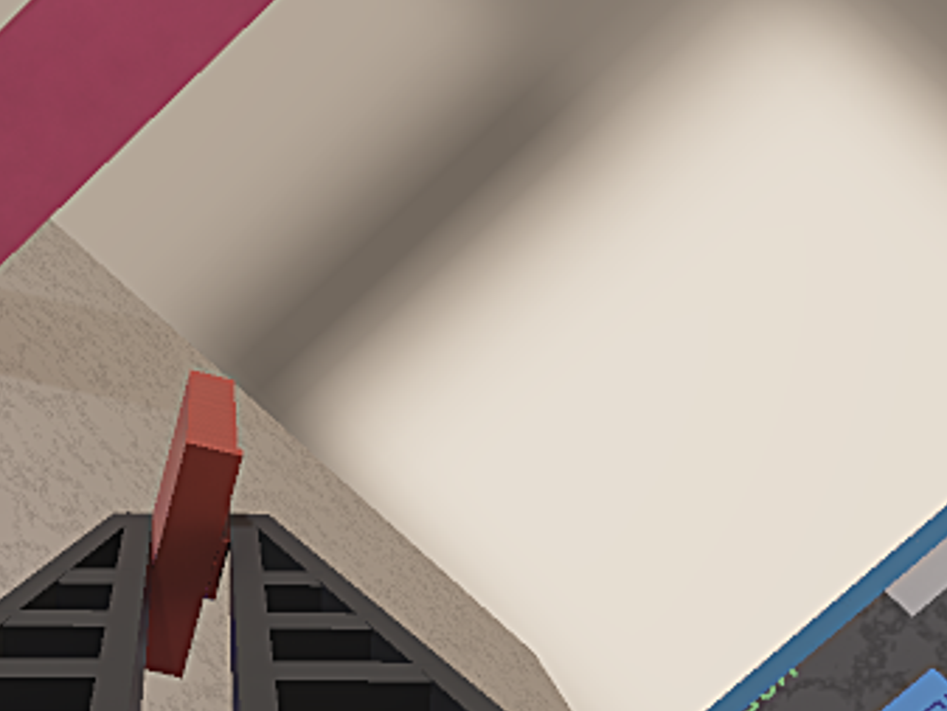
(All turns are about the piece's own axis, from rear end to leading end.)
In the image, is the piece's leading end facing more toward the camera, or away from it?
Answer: away
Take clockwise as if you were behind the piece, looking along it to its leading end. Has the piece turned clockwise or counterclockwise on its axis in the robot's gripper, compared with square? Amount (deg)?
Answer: clockwise, 13°
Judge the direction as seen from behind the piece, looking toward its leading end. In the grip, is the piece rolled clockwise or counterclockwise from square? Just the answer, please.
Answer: clockwise
